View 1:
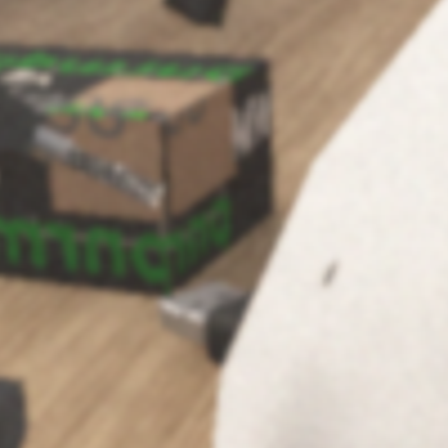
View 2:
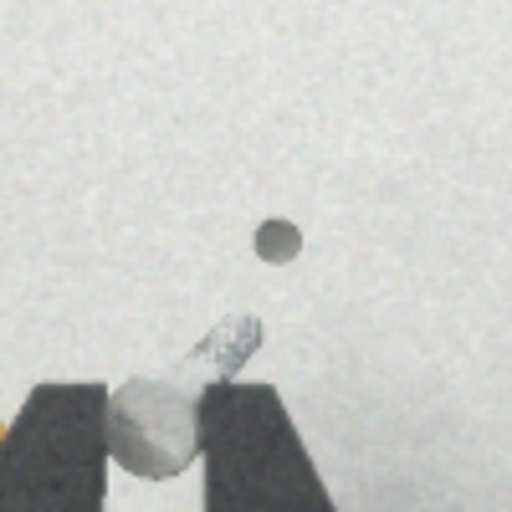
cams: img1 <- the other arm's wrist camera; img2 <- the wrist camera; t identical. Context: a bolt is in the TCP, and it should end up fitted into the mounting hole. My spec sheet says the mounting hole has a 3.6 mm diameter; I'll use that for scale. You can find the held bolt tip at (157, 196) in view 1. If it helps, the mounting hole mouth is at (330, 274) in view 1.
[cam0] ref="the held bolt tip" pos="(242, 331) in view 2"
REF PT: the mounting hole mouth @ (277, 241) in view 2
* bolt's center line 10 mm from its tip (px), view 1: (71, 156)
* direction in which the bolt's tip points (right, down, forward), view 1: [0.89, 0.41, 0.19]
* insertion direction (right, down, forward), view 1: [0.84, 0.42, 0.34]
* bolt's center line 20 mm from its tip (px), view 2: (149, 431)
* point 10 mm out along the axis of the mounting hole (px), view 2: (266, 277)
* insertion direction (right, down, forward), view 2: [0.13, -0.24, 0.96]
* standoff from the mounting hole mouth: 21.0 mm
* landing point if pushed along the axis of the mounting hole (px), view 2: (268, 249)
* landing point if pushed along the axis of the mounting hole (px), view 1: (325, 279)
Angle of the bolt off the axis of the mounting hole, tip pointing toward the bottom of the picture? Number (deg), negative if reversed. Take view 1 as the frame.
-2
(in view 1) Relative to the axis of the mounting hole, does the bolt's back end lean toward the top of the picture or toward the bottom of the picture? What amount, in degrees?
down, 2°
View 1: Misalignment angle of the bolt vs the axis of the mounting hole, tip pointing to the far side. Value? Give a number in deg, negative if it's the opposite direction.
-9
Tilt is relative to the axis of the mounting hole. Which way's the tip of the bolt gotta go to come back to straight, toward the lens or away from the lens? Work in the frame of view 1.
Away
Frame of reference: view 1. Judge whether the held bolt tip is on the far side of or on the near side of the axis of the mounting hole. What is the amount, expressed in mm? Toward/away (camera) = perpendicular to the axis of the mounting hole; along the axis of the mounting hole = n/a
far side, 0.5 mm
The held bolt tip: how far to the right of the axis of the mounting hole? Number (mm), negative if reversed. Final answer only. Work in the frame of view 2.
-0.7
